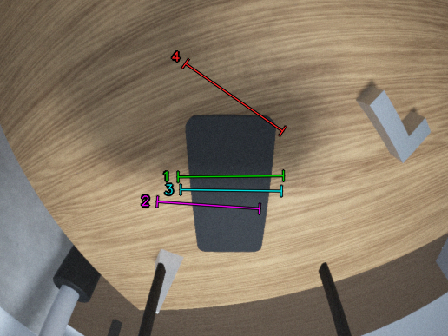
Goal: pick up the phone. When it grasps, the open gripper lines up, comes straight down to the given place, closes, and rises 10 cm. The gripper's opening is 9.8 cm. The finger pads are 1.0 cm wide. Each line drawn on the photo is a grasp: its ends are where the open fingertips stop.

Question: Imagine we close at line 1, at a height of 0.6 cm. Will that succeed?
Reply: Yes.
